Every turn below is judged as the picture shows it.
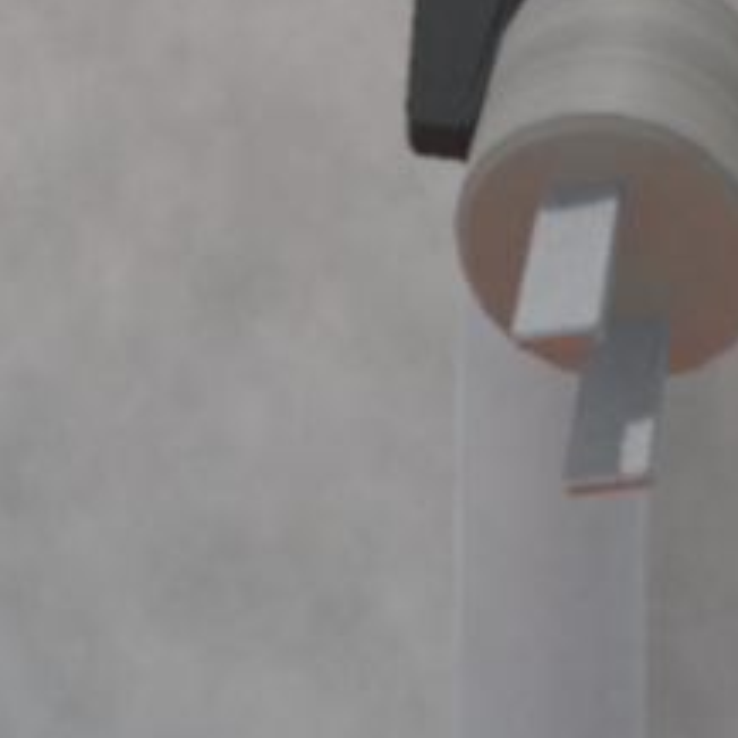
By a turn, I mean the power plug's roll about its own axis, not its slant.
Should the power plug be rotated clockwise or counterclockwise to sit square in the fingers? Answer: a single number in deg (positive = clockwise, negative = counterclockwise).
+15
